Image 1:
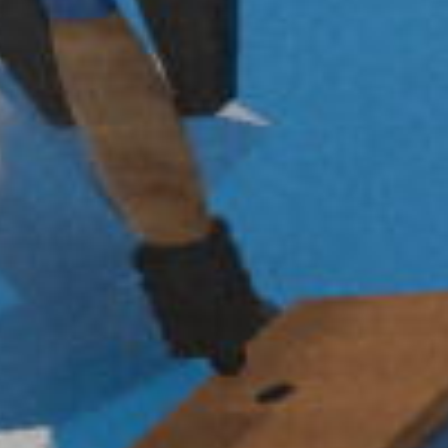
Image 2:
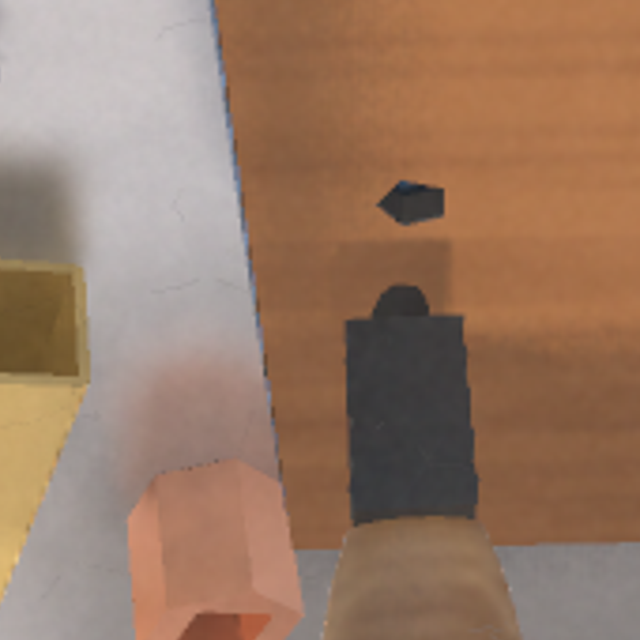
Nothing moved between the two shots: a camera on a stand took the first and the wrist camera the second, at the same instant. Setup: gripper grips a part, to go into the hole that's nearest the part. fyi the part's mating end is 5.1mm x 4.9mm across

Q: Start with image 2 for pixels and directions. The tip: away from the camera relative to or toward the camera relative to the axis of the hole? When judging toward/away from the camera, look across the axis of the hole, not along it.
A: away

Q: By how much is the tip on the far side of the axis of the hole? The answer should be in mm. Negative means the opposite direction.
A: +5

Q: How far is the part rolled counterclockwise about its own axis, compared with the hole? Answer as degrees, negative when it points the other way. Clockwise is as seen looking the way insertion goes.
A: -1

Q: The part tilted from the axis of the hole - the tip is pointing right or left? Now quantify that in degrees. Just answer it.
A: left, 2 degrees

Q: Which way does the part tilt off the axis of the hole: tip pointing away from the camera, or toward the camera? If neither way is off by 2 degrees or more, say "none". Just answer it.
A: toward

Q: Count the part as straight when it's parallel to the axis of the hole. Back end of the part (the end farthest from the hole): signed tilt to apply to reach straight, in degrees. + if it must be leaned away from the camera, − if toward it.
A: -6°
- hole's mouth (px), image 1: (274, 393)
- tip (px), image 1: (232, 369)
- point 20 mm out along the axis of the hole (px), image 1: (224, 257)
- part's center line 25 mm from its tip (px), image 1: (164, 206)
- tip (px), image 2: (401, 293)
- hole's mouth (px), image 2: (413, 203)
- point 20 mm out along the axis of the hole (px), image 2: (417, 404)
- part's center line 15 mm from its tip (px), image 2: (411, 458)
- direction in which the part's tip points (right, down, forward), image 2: [-0.06, -0.74, 0.67]
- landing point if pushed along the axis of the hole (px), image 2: (400, 237)
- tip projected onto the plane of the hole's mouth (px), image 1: (247, 411)

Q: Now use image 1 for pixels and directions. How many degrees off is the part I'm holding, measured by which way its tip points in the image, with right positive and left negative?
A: 2°
